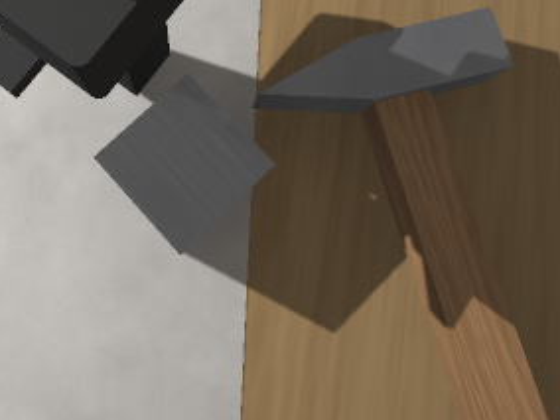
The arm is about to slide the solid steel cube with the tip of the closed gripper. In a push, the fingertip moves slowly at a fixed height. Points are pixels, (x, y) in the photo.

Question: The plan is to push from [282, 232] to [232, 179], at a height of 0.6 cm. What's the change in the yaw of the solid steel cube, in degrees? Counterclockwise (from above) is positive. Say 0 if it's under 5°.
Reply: 14
